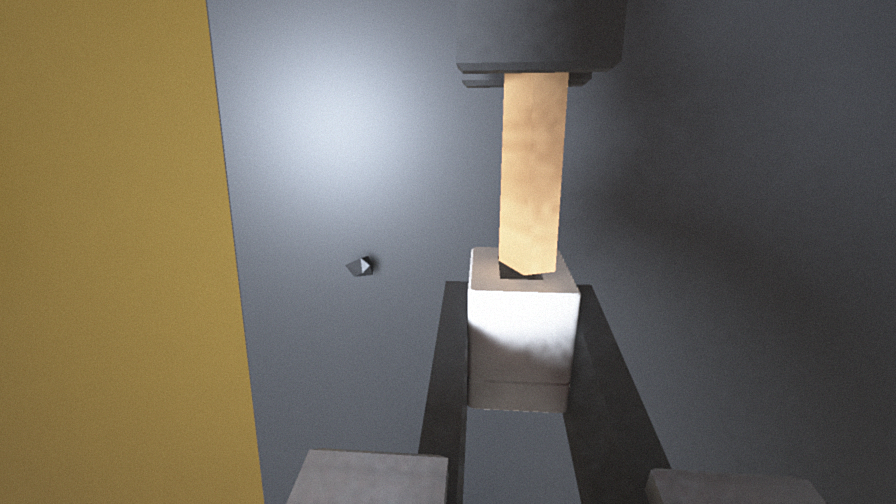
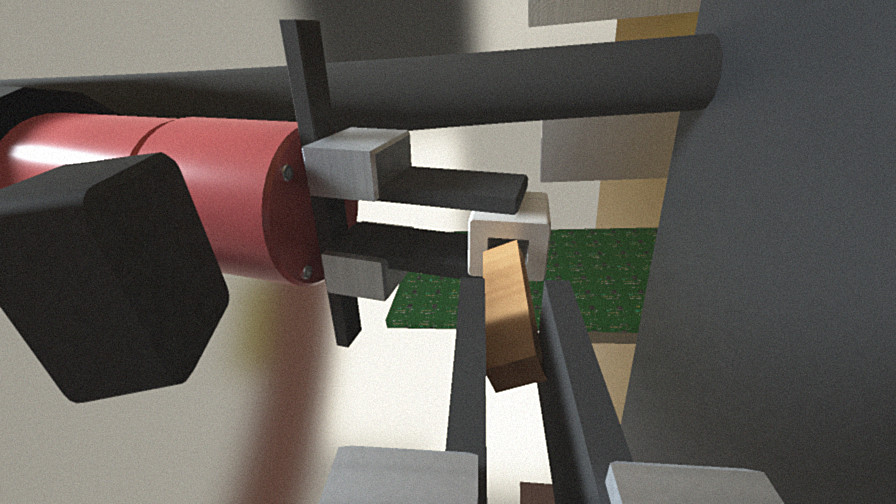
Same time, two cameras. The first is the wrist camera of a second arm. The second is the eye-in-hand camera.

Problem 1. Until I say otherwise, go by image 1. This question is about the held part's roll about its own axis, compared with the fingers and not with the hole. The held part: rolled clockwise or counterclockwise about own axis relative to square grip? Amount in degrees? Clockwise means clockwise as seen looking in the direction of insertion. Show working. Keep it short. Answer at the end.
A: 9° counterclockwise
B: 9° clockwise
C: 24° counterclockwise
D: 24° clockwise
Across its tip, its midline runs from (510, 267) to (540, 264)
Square in the fingers, that would run from (508, 265) to (542, 266)
So it's rolled about 24° counterclockwise
Answer: C

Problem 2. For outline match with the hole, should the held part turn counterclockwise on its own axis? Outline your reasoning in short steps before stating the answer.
Across its tip, its midline runs from (510, 267) to (540, 264)
Matched to the hole, that would run from (508, 265) to (542, 266)
So it's rolled about 24° counterclockwise
Answer: no

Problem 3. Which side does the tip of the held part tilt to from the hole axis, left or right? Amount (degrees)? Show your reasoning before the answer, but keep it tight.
Tip at (525, 265)
30 mm back along its center line: (534, 89)
If it were straight, that would be at (536, 87)
The difference has a component of 2.5 px left
At about 6.4 px/mm, that's 2.5 / 6.4 = 0.4 mm
Its rear end leans asin(0.4 / 30) = 1° that way, so its tip points right
Answer: 1° right

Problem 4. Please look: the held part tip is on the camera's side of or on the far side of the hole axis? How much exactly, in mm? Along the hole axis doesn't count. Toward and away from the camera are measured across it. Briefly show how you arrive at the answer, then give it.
Image 1: tip at (525, 265), hole at (519, 267)
Image 2: tip at (503, 255), hole at (507, 250)
Let g be the gap along the axis, d the offset away from image 1's camera, and s the offset to the right in image 1
s ≈ 1.1 mm
In image 1 it looks 0.3 mm out along the axis: 0.92 g + 0.38 d = 0.3
In image 2 it looks -0.9 mm across the axis (right is positive): 1.0 d - 0.07 s = -0.9
Solving: g = 0.7 mm, d = -0.8 mm
Answer: 0.8 mm to the camera's side

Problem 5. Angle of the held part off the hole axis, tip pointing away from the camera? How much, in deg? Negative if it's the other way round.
-6

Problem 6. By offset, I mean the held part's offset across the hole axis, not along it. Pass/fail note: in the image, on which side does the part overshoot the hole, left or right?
Right

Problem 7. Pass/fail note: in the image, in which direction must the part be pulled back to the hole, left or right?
Left
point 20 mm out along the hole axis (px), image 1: (525, 156)
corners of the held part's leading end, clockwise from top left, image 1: (498, 260), (527, 257), (555, 271), (524, 275)
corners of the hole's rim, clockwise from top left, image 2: (487, 237), (529, 240), (527, 264), (486, 261)
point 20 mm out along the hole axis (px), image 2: (503, 290)
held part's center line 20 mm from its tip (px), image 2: (507, 296)
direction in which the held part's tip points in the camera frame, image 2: [0.07, -0.46, 0.88]
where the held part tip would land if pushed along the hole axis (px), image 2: (503, 253)
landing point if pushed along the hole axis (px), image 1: (525, 269)
